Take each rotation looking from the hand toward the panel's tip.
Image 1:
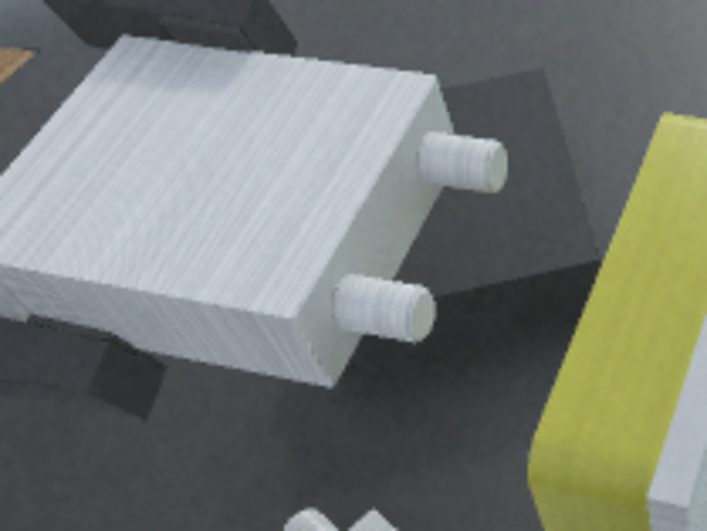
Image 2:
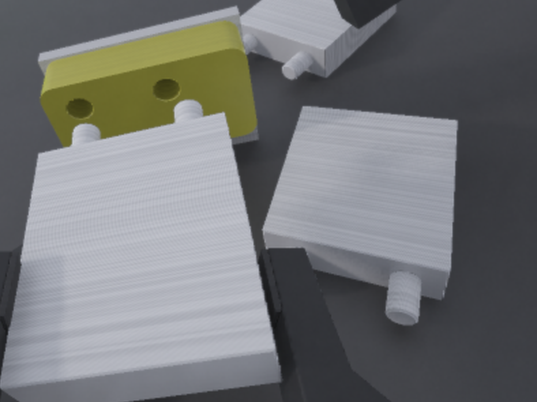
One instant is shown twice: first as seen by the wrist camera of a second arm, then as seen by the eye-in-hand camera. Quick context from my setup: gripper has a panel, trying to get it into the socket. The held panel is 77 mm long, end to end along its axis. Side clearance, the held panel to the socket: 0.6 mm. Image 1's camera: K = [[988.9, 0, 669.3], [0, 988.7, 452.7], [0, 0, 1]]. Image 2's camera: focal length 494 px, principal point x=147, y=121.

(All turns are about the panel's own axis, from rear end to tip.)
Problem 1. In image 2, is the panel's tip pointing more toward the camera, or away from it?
Away

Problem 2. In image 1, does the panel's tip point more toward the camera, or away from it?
Toward

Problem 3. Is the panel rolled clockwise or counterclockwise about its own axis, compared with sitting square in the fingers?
Counterclockwise
